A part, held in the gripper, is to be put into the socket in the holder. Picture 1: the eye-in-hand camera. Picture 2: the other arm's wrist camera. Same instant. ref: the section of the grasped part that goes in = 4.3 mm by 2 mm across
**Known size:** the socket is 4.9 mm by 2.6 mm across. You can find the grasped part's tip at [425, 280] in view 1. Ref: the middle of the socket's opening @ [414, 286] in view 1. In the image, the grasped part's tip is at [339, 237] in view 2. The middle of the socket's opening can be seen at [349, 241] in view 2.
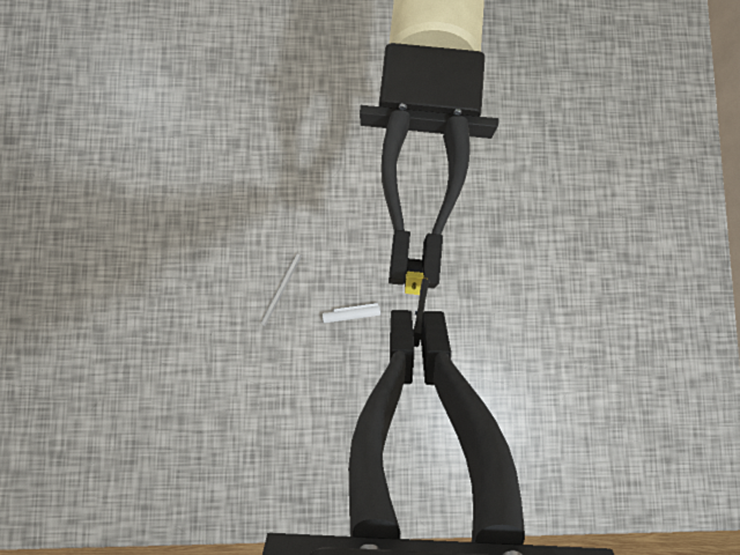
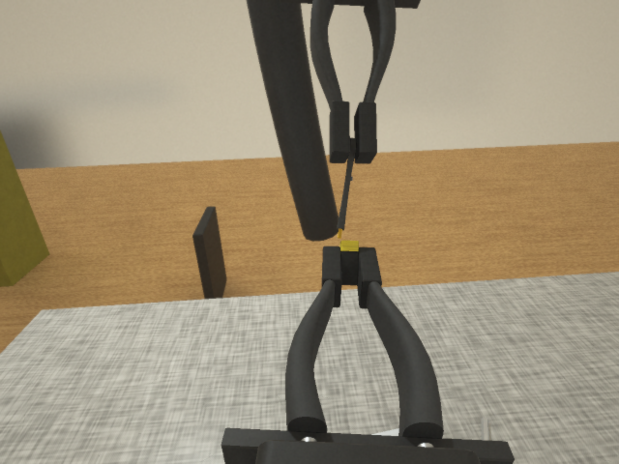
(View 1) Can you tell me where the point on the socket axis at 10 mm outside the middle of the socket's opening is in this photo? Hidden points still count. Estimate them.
[414, 295]

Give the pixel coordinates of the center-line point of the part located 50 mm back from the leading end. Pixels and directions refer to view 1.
[417, 332]

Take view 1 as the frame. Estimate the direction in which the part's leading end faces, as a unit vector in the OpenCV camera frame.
[0.18, -0.46, 0.87]

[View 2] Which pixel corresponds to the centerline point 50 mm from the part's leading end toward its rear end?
[352, 150]

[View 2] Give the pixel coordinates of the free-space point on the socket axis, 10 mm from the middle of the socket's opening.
[349, 223]

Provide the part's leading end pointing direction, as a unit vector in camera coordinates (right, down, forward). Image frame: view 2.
[-0.15, 0.98, -0.14]

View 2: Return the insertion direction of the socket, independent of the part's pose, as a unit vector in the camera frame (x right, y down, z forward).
[-0.04, 0.99, -0.15]

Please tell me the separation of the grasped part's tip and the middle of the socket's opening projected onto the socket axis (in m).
0.001 m

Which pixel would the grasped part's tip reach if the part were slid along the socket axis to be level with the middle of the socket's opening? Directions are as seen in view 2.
[339, 240]

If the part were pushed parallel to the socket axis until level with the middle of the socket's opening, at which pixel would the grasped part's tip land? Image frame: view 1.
[425, 279]

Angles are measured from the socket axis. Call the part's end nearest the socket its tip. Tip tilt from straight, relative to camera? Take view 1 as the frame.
1.5° away from the camera.

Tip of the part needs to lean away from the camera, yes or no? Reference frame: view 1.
No

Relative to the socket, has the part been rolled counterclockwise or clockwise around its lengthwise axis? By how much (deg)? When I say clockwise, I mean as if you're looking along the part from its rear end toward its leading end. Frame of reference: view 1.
Can't tell exactly from this view: probably between 12.0° clockwise and 29.0° counterclockwise. A closer look or another angle would help.

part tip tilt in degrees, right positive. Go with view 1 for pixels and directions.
6.6

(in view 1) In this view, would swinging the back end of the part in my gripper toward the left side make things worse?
Yes

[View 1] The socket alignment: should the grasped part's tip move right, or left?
Left

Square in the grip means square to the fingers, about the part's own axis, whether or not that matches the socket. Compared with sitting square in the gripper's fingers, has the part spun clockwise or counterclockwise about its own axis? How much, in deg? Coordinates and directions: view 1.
Can't tell exactly from this view: somewhere between 17.0° clockwise and 25.0° counterclockwise. A closer look or another angle would help.

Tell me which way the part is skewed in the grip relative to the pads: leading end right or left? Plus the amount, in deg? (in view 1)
Right, 8.3°

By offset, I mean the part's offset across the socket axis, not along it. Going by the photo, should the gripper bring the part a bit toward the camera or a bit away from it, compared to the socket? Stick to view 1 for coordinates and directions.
A bit away from the camera, 4 mm.

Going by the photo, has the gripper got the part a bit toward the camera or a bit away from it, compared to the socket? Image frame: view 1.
A bit toward the camera, 4 mm.

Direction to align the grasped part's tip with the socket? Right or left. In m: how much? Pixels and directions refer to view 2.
Right, 0.005 m
